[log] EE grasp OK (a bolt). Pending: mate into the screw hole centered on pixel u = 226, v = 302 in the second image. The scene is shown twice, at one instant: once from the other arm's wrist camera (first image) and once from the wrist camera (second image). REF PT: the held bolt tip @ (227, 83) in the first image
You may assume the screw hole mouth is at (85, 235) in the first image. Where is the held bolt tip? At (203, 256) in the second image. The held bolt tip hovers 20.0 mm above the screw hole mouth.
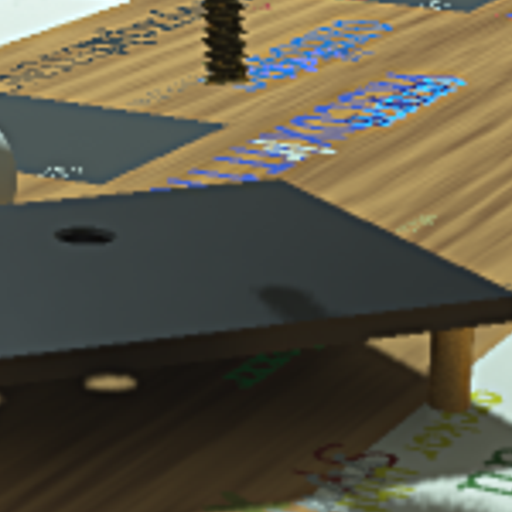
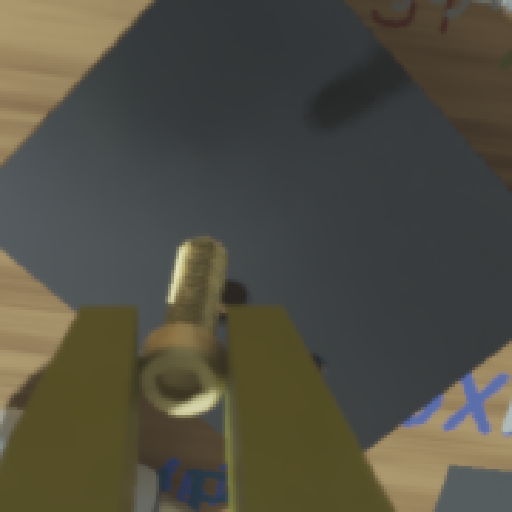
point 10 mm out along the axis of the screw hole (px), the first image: (87, 156)
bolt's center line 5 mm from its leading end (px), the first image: (224, 41)
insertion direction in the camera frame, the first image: [-0.03, 0.99, 0.15]
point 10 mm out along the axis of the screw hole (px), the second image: (228, 334)
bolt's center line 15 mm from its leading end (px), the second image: (190, 328)
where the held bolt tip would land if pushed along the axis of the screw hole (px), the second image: (201, 198)
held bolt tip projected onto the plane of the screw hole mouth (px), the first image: (221, 243)

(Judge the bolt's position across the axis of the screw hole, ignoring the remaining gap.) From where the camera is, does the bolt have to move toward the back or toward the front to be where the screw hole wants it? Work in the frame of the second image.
back

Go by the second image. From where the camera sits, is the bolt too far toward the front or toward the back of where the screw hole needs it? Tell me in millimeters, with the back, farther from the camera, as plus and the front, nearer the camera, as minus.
-16.5 mm

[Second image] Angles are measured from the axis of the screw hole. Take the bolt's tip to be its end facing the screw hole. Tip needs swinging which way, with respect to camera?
Away from the camera.

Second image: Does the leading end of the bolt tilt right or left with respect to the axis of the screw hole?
right

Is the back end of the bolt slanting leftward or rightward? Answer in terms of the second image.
It slants leftward.
